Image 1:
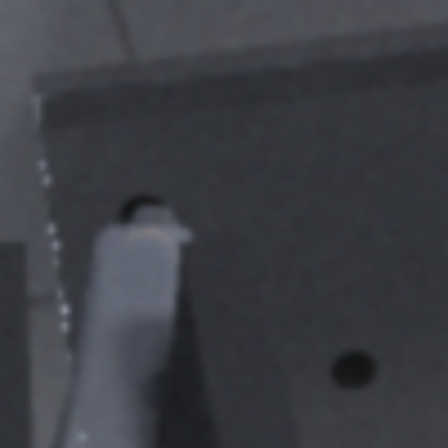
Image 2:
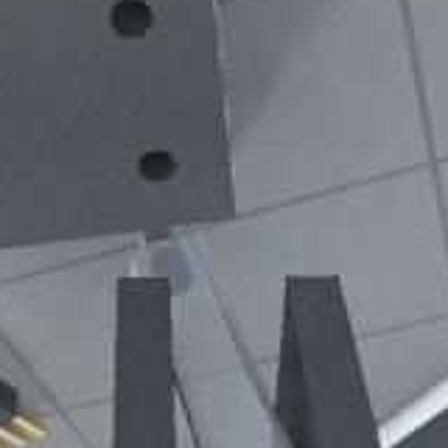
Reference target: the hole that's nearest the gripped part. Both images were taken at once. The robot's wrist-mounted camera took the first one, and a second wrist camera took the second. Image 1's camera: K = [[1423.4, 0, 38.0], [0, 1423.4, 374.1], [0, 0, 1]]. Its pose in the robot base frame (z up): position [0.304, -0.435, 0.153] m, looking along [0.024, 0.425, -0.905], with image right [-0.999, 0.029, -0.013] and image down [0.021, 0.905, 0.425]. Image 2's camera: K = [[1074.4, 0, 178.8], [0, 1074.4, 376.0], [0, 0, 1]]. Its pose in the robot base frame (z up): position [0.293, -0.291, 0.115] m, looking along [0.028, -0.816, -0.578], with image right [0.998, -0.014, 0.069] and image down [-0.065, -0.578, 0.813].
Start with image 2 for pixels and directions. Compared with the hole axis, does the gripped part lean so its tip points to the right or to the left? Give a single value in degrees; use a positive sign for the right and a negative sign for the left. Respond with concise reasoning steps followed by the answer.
Tip at (157, 237)
30 mm back along its center line: (219, 393)
If it were straight, that would be at (170, 429)
The difference has a component of 50.4 px to the right
At about 9.57 px/mm, that's 50.4 / 9.57 = 5.3 mm
Its back end leans asin(5.3 / 30) = 10° that way, so its tip points to the left
So: -10
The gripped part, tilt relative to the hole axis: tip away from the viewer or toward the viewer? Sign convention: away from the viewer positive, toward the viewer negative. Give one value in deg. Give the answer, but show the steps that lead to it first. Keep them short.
Tip at (157, 237)
30 mm back along its center line: (219, 393)
If it were straight, that would be at (170, 429)
The difference has a component of 26.6 px toward the viewer
At about 5.93 px/mm, that's 26.6 / 5.93 = 4.5 mm
Its back end leans asin(4.5 / 30) = 9° that way, so its tip points away from the viewer
So: 9
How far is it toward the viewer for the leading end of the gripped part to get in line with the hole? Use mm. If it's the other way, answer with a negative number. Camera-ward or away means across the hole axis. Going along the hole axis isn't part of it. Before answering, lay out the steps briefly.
Image 2: tip at (157, 237), hole at (157, 166)
Image 1: tip at (154, 223), hole at (143, 217)
Let g be the gap along the axis, d the offset away from image 2's camera, and s the offset to the right in image 2
s ≈ -0.5 mm
In image 2 it looks 8.6 mm out along the axis: 0.63 g + 0.78 d = 8.6
In image 1 it looks 0.8 mm out along the axis: 0.41 g - 0.91 d - 0.12 s = 0.8
Solving: g = 9.4 mm, d = 3.4 mm
So: 3.4
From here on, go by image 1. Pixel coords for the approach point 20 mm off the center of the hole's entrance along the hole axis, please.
(156, 306)
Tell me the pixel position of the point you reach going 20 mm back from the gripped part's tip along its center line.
(129, 351)
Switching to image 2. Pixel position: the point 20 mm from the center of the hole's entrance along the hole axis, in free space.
(165, 277)
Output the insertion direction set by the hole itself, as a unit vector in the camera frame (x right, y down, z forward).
[-0.06, -0.76, 0.64]
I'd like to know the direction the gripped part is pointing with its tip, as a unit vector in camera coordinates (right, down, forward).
[-0.23, -0.63, 0.74]
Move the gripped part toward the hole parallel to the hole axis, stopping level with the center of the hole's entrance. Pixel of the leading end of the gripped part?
(154, 187)
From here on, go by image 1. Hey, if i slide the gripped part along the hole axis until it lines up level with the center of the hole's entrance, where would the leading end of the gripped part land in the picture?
(148, 185)
